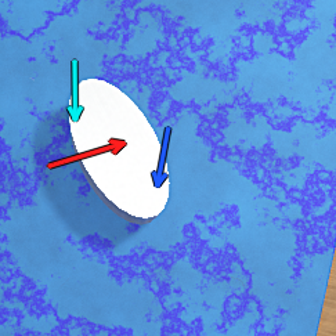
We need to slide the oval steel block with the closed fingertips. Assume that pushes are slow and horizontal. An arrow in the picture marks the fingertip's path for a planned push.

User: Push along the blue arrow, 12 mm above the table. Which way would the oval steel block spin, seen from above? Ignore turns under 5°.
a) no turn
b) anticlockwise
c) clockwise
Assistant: c

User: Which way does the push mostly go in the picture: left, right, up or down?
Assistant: down

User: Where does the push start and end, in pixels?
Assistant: From (168, 128) to (157, 185)
